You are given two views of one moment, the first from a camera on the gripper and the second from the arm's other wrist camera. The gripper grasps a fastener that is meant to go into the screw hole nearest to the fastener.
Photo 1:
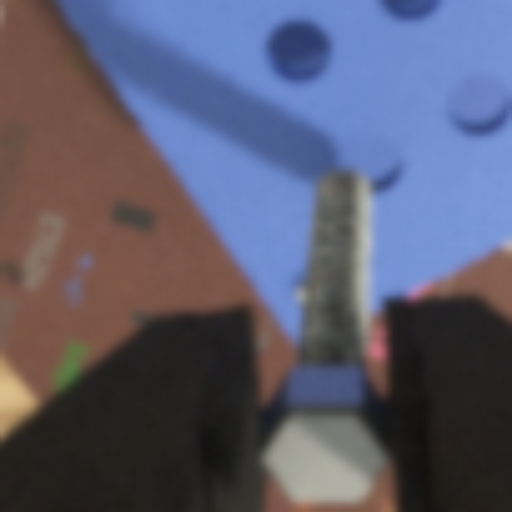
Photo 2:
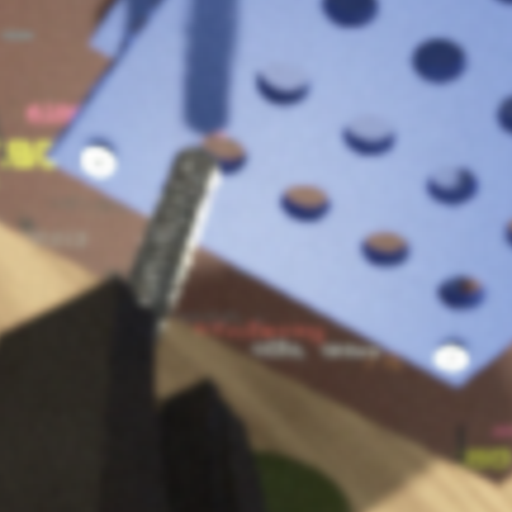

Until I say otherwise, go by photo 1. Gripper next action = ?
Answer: Swing the fastener's tail end 2° to the right and 3° nearer to the camera, pivoting on its tip. Shift the fastener 3 mm to the right and 1 mm nearer to the camera. Then guide it straight in.
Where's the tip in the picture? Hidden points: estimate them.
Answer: [343, 192]
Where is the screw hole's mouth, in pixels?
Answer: [370, 164]
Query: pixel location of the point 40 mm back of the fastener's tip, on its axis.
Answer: [326, 430]
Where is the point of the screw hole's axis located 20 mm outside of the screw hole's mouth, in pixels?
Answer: [375, 250]
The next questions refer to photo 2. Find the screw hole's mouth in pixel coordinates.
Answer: [221, 155]
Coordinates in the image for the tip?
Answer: [196, 162]
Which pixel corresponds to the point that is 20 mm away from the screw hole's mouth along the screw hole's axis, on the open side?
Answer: [195, 265]
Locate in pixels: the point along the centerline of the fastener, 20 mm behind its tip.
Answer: [155, 273]
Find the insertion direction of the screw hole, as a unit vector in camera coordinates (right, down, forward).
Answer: [0.18, -0.64, 0.74]
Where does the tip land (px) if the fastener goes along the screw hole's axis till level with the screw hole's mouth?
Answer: [201, 142]
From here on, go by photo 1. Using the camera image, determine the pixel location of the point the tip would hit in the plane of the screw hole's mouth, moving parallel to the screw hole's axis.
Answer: [343, 176]
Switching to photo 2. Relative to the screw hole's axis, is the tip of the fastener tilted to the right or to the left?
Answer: right
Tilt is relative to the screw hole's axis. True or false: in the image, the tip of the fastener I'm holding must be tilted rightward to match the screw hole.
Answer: False
